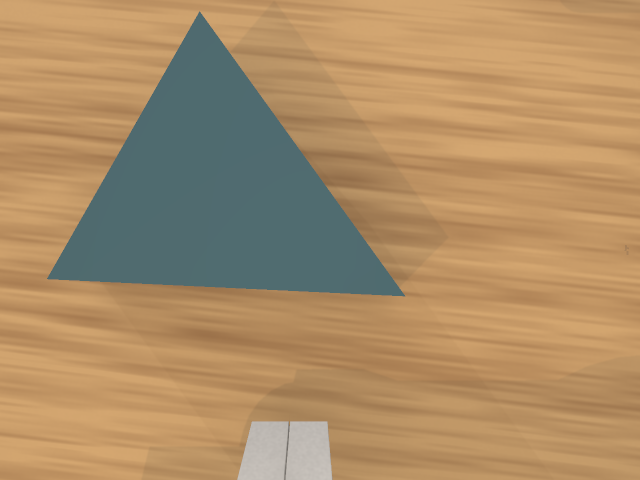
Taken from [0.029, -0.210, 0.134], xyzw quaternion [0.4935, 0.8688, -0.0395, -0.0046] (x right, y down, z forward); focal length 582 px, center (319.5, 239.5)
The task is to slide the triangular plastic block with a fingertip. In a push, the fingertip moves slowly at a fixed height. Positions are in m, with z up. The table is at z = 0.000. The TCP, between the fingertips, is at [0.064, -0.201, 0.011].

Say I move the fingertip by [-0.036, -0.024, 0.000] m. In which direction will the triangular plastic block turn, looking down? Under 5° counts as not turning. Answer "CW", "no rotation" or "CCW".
CCW
